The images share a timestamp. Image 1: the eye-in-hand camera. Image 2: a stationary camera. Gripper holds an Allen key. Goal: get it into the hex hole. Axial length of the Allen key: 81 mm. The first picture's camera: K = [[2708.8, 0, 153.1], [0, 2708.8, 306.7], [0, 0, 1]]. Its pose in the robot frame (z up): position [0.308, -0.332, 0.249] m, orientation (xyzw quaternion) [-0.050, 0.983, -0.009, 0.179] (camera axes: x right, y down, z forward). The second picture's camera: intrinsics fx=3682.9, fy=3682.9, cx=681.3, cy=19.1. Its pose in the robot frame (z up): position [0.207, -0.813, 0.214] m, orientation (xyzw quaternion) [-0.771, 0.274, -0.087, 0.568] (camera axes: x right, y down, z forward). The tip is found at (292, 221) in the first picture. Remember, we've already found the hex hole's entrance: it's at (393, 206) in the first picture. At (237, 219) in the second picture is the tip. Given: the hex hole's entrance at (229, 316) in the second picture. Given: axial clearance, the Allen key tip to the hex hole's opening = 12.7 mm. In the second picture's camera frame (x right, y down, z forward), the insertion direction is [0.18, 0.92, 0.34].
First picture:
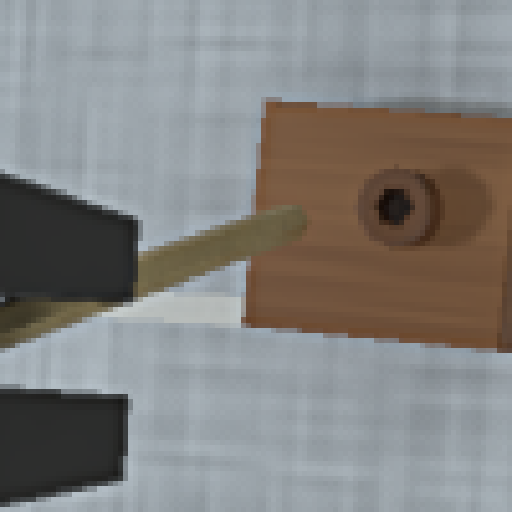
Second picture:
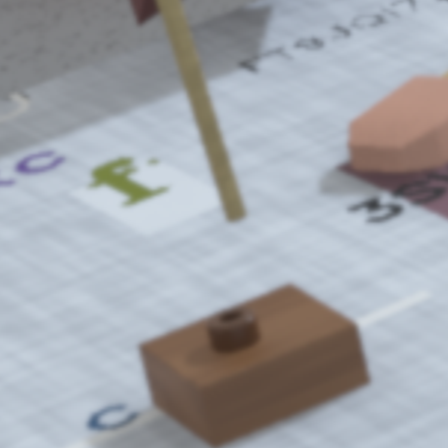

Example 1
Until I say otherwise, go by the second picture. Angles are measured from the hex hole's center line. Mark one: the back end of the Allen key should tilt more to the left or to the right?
right
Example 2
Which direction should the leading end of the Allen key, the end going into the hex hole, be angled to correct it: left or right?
left
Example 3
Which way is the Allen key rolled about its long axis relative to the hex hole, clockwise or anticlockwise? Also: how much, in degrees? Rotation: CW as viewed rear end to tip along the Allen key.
Can't tell exactly from this view: somewhere between 3° clockwise and 30° anticlockwise. I'd look again from closer, or from another side.
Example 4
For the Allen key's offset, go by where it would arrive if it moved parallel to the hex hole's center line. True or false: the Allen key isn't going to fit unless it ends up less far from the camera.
True
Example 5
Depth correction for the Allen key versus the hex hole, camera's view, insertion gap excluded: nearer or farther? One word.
nearer
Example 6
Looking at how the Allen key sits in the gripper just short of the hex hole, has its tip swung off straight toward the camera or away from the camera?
Its tip has swung 9° toward the camera.
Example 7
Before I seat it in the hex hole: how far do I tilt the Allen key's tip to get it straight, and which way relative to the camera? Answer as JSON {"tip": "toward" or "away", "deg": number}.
{"tip": "away", "deg": 9}
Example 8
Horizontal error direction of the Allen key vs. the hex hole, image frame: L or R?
R
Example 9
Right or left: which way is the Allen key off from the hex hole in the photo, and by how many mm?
Right, 4 mm
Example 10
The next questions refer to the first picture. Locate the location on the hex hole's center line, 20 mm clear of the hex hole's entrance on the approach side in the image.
(332, 190)
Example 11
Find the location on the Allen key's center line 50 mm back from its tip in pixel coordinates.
(81, 296)
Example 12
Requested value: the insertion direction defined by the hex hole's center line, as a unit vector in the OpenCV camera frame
[0.35, 0.04, 0.94]
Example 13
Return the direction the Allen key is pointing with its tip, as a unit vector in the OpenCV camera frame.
[0.36, -0.14, 0.92]
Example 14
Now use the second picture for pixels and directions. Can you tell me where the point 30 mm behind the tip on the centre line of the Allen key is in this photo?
(176, 25)
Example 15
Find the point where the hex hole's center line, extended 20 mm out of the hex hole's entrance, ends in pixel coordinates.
(199, 191)
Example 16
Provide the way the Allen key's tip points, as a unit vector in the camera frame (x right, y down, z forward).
[0.27, 0.94, 0.19]
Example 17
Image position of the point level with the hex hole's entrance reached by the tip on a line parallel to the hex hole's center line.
(256, 297)
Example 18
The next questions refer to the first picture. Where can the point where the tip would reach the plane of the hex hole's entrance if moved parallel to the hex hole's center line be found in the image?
(333, 230)
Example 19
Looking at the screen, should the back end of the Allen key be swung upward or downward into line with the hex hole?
upward
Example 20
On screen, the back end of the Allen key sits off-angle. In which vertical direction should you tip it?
Up
